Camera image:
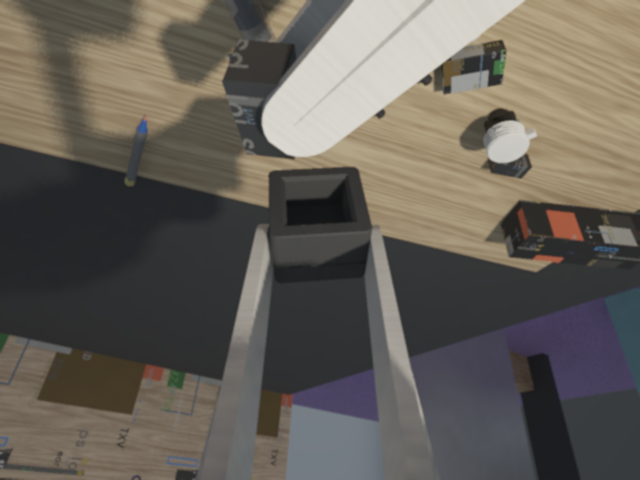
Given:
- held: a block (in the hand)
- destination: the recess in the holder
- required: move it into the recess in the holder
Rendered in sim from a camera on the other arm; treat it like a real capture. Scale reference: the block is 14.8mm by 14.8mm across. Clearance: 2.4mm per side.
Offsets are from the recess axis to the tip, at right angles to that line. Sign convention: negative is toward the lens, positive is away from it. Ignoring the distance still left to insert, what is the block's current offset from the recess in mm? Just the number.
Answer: 13.7

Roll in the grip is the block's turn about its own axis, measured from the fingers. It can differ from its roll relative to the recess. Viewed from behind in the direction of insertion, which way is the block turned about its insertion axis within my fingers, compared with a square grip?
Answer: Clockwise

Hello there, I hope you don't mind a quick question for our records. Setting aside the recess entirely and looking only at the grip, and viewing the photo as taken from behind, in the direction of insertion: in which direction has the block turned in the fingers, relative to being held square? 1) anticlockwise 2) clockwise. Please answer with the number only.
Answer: 2

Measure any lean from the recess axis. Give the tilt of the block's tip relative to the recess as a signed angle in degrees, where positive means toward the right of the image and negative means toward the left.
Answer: +5°

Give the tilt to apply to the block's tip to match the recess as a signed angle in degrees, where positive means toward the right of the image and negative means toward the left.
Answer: -5°

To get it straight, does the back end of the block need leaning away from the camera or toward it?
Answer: Away from the camera

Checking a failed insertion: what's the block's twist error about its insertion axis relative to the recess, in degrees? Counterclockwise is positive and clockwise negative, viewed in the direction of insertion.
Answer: -16°

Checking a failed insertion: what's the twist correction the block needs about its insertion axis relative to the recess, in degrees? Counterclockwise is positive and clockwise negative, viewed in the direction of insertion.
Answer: 16°

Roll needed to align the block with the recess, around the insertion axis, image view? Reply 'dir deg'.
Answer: ccw 16

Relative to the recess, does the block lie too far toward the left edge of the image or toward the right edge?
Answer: It lies too far toward the left edge.

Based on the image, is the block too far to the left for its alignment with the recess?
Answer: Yes
